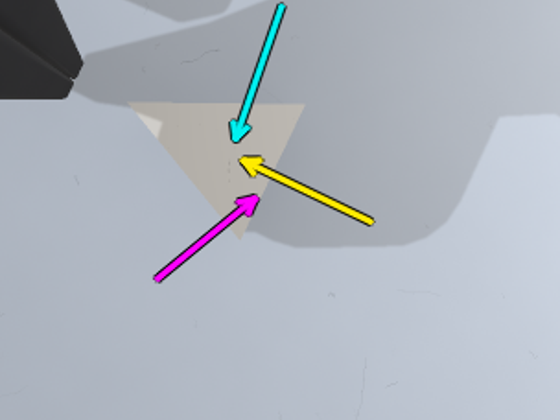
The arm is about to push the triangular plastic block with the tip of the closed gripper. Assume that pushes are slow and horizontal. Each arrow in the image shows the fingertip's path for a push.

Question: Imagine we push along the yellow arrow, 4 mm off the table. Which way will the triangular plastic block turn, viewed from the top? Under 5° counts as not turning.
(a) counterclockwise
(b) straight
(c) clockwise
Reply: b
